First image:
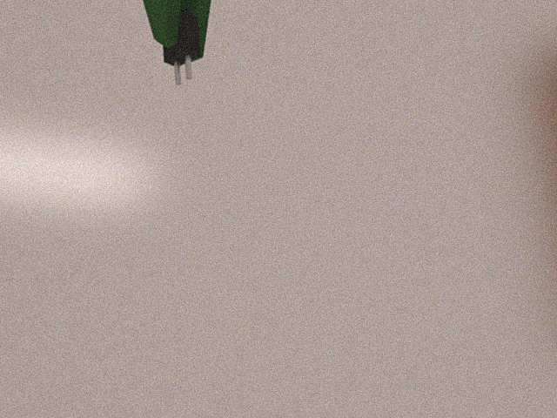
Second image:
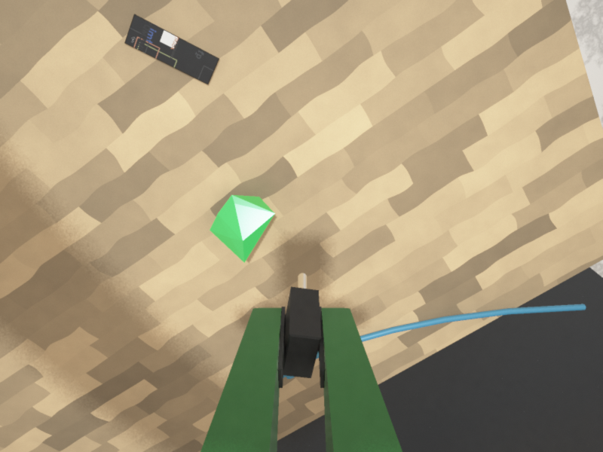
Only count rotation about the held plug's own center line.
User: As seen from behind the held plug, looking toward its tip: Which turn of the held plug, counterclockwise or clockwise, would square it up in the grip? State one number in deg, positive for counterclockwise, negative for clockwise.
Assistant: 9
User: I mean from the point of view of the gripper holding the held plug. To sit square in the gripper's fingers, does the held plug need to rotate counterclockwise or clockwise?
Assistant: Counterclockwise
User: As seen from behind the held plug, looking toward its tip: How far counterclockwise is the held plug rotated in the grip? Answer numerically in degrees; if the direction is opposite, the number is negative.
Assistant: -9
